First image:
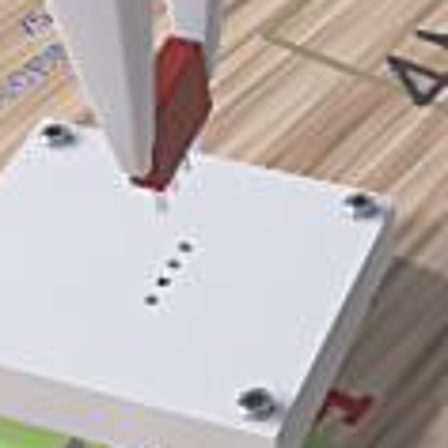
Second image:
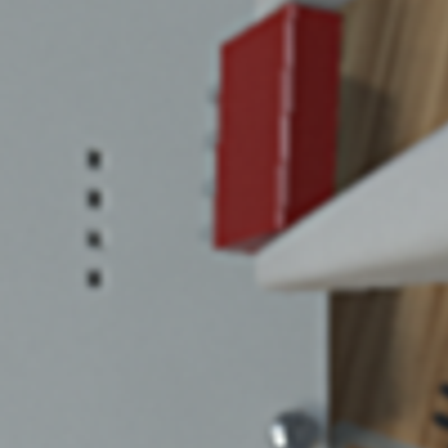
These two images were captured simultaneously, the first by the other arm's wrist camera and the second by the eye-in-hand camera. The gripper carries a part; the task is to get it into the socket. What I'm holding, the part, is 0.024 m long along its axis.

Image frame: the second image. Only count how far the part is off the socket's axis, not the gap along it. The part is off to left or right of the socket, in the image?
Right

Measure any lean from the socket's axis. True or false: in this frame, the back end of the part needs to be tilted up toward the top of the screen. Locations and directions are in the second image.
True

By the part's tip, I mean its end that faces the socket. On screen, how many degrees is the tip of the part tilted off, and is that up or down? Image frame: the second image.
6°, up
